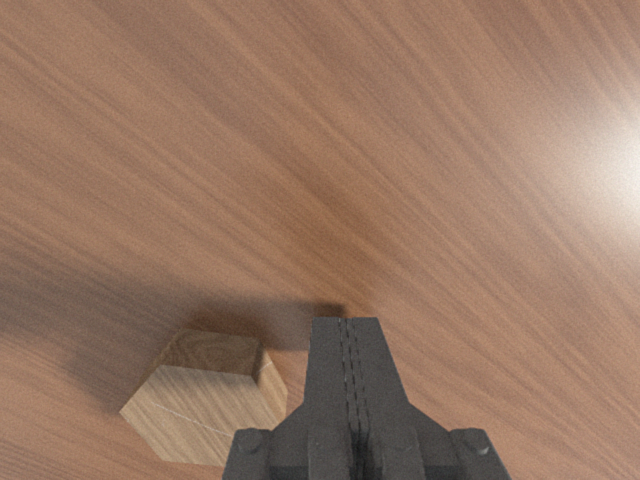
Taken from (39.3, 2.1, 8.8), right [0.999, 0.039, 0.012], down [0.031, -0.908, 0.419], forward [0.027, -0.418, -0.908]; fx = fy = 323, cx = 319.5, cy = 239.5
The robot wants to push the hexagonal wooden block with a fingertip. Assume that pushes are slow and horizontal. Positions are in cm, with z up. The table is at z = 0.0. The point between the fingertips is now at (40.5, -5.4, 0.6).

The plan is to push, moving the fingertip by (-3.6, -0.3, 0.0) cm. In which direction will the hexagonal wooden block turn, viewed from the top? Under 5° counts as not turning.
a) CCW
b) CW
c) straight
a

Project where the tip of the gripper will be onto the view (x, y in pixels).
(234, 345)
